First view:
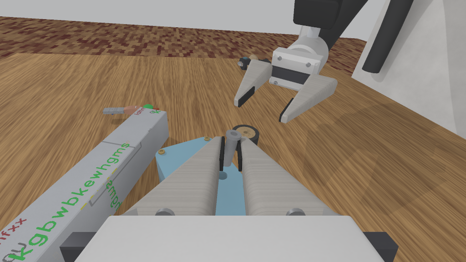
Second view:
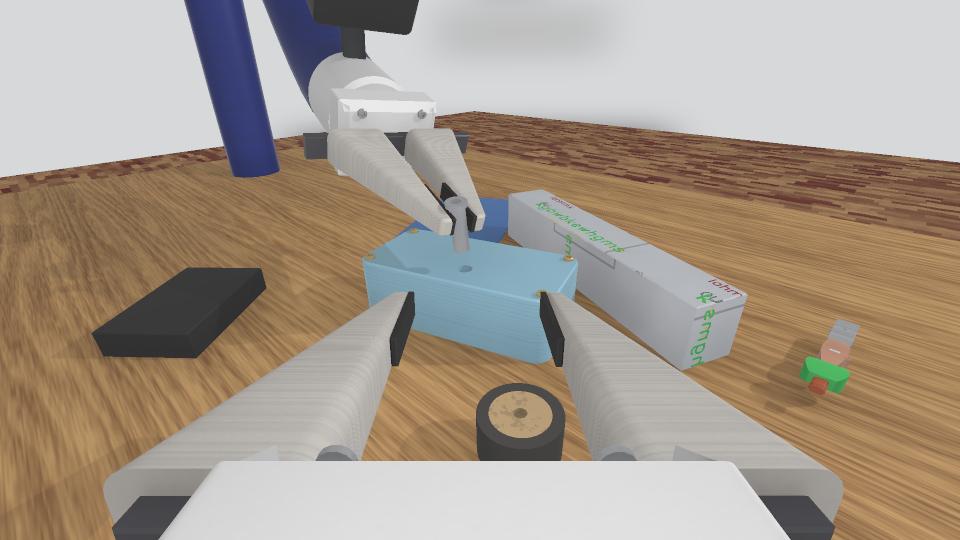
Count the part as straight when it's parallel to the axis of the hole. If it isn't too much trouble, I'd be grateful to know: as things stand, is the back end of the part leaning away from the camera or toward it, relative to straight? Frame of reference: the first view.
Away
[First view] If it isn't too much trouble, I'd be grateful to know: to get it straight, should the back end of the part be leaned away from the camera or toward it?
Toward
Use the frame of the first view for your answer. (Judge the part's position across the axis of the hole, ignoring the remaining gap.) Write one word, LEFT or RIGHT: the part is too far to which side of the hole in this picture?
RIGHT
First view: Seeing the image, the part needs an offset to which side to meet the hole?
The left
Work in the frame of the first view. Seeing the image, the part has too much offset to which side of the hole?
The right
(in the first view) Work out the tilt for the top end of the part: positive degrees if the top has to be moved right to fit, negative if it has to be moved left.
-8°
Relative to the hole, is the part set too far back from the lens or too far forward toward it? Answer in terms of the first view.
Too far back from the lens, 1.4 mm.
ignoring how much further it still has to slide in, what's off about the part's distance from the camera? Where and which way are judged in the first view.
it's too far
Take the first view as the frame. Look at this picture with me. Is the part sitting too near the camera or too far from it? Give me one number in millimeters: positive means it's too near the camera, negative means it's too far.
-1.4 mm
